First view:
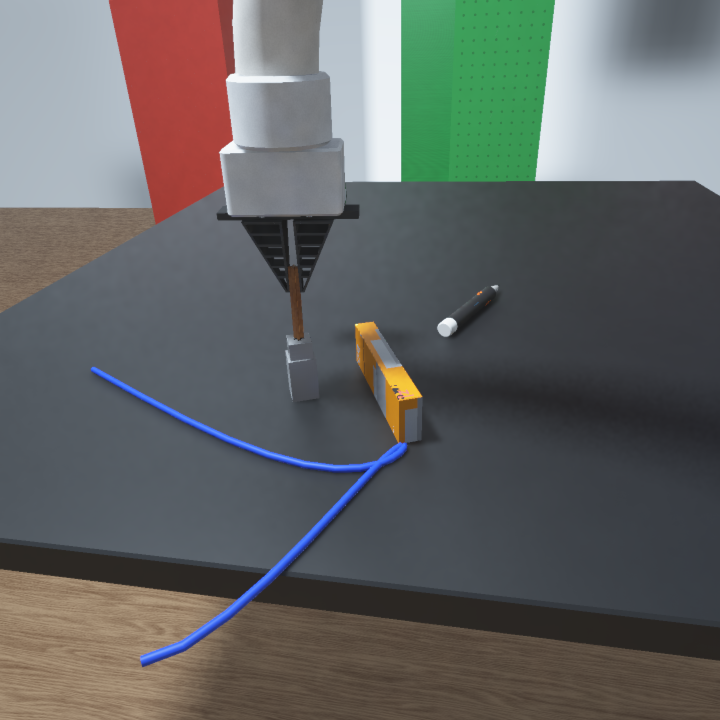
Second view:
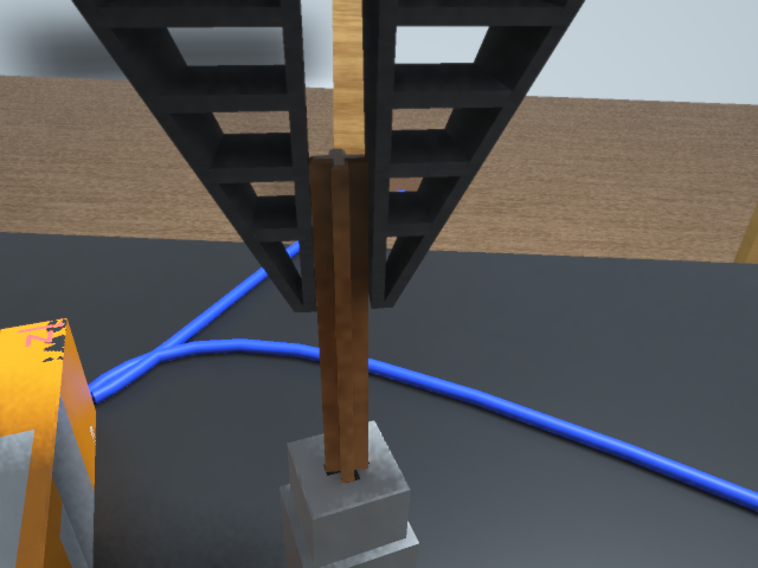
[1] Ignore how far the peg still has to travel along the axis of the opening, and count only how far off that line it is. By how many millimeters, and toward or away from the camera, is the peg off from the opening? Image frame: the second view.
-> 1.0 mm toward the camera.

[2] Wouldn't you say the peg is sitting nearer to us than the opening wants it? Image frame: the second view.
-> Yes

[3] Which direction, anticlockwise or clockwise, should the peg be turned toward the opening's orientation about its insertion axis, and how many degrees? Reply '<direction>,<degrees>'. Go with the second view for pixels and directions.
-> anticlockwise,15

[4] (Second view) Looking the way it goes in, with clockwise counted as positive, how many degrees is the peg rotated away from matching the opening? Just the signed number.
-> +15

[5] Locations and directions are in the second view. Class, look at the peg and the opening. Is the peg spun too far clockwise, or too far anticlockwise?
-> clockwise
